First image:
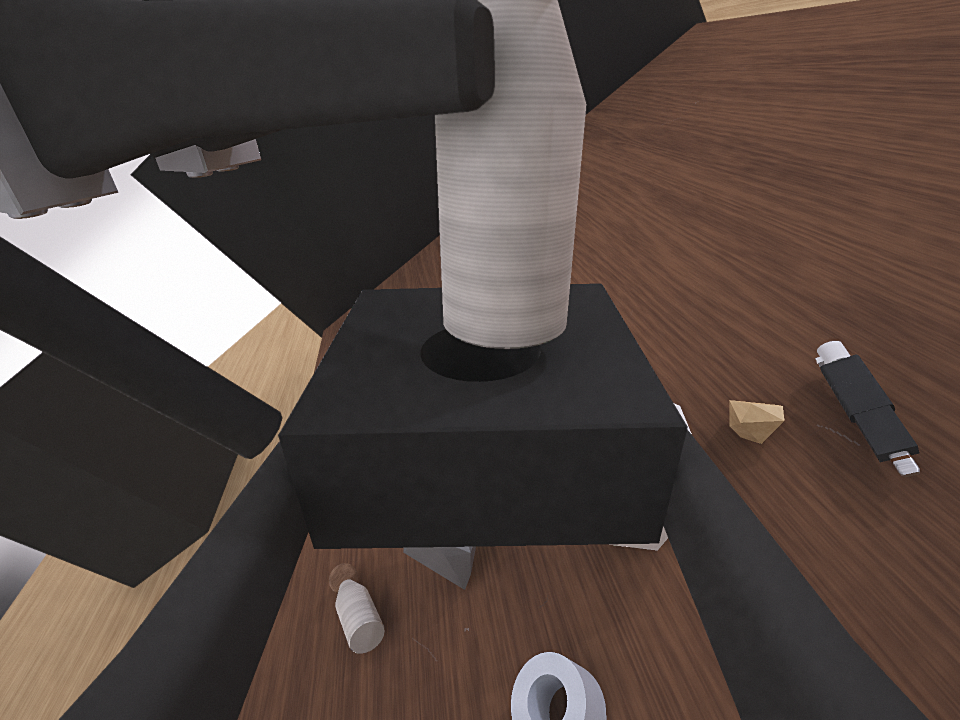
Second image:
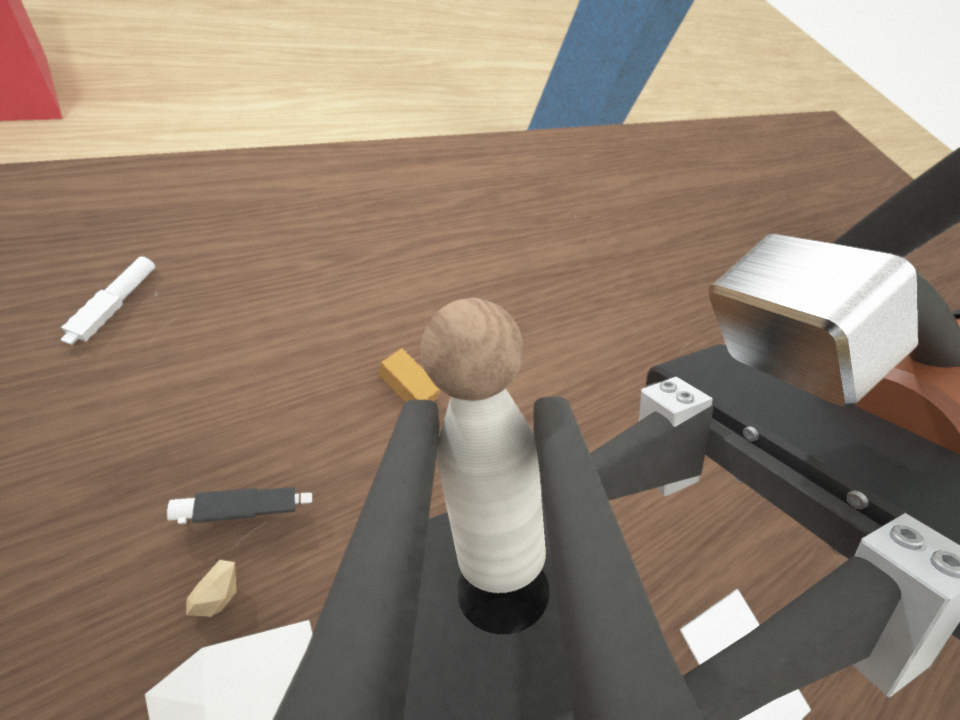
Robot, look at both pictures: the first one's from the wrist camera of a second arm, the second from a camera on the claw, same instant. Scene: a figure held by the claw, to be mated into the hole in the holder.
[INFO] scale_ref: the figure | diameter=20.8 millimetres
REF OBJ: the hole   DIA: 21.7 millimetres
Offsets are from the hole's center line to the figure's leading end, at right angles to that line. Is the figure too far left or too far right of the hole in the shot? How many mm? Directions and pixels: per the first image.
Right, 4.3 mm
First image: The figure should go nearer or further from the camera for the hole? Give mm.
Further, 2.0 mm.
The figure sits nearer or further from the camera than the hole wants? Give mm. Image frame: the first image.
Nearer, 2.0 mm.
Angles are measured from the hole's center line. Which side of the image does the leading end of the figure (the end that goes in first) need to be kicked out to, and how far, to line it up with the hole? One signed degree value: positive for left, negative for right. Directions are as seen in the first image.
-2°
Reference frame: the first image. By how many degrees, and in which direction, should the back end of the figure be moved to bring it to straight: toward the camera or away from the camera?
3°, toward the camera
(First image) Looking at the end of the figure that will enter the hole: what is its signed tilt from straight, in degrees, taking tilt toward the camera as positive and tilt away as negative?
3°
